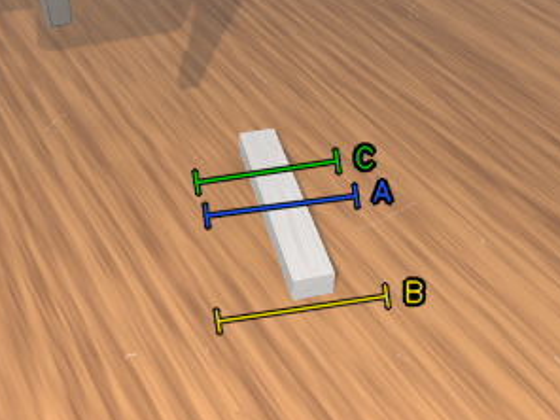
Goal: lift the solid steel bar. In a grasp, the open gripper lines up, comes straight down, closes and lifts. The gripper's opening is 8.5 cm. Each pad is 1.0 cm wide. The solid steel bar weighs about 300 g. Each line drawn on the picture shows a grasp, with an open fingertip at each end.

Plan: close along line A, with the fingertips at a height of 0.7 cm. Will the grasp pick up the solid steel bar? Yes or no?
Yes
